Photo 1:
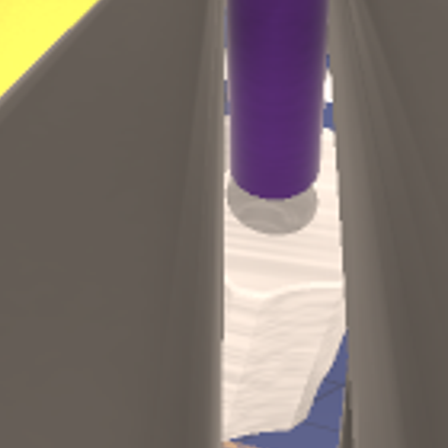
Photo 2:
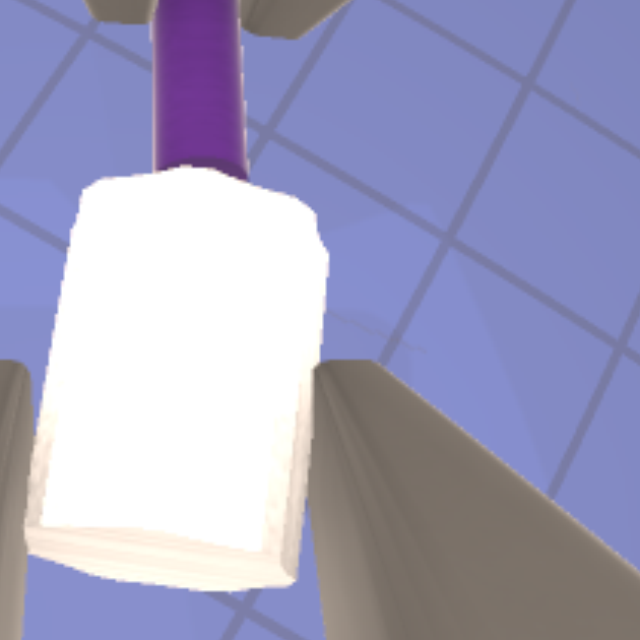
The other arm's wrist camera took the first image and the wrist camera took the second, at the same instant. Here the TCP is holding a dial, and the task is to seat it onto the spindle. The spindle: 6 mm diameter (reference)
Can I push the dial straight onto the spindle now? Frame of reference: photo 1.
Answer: Not yet. Tilt the dial's rear end 8.1° to the right, pivoting on its leading end. Then guide it straight on.

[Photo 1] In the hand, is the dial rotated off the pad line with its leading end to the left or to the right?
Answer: right

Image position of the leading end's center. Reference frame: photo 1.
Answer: (272, 197)

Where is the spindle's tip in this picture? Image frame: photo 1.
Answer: (274, 164)

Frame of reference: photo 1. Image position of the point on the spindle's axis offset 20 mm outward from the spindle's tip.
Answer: (270, 331)

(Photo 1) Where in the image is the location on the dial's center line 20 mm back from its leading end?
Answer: (232, 348)

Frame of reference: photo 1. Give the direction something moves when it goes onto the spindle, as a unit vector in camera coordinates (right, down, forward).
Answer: [-0.01, -0.76, -0.66]

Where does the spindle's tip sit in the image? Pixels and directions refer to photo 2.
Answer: (200, 180)

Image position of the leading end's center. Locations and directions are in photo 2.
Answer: (200, 230)

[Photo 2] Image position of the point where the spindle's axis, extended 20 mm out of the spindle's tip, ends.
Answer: (208, 492)

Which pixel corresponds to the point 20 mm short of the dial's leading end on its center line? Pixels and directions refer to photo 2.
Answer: (156, 549)

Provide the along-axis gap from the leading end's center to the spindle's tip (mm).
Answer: 3.5 mm

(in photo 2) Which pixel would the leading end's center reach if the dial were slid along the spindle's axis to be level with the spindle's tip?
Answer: (198, 180)

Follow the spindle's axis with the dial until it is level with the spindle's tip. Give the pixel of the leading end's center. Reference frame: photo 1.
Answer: (272, 164)
